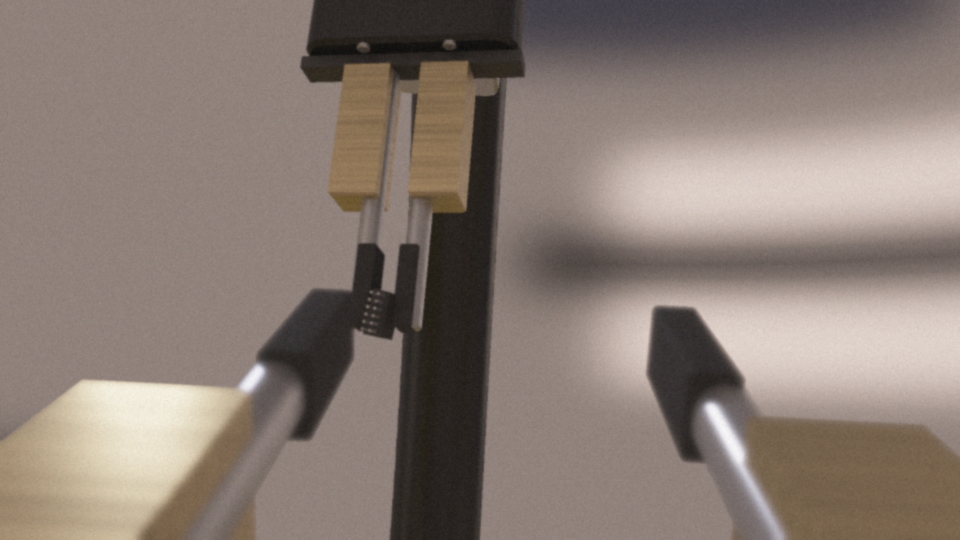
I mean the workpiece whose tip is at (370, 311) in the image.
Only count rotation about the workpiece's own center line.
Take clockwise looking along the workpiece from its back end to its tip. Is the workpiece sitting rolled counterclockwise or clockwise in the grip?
counterclockwise
